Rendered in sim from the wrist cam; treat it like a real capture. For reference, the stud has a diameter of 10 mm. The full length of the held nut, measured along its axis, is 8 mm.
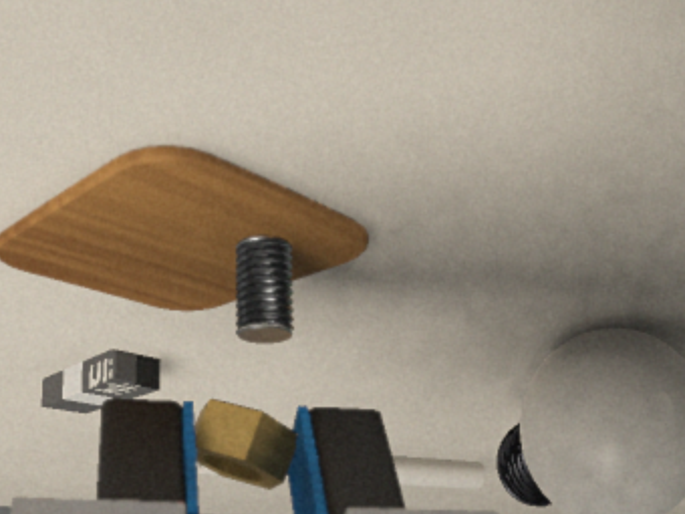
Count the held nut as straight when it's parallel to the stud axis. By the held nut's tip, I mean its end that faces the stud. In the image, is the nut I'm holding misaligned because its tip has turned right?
Yes

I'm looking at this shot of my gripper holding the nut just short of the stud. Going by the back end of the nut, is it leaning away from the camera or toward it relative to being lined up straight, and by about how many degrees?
Toward the camera, 5°

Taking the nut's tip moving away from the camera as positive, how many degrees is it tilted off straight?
5°

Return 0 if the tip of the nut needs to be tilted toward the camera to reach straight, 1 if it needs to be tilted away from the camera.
0

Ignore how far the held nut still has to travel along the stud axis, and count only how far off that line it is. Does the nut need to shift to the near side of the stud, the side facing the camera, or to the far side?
near

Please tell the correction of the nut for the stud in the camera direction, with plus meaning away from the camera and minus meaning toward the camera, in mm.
-2.7 mm

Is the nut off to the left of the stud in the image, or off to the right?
It's off to the left.

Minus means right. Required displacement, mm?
-2.5 mm
